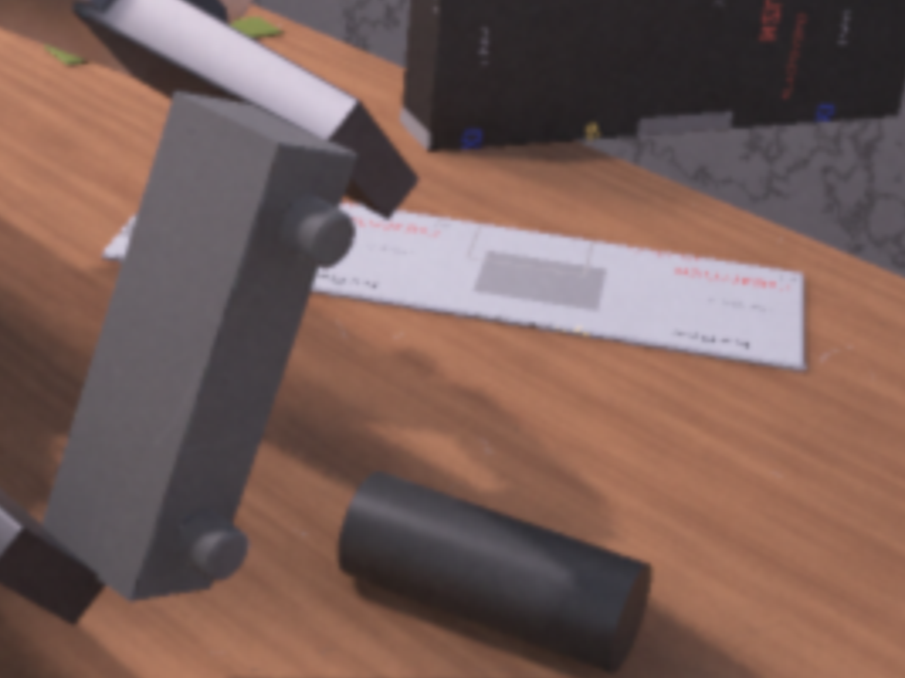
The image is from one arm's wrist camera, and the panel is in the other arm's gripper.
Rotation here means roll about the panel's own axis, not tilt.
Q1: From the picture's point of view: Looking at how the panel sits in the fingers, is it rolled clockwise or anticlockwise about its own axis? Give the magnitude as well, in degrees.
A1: 28° anticlockwise
